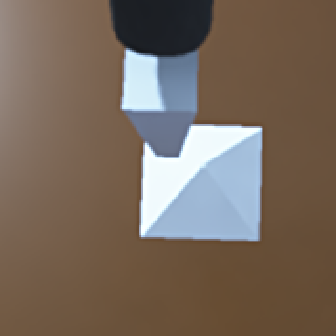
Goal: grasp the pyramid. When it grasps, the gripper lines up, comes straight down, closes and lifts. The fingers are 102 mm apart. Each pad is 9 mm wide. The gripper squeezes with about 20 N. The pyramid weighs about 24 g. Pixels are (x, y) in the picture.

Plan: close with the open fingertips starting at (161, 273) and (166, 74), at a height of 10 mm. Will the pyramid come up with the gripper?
No.
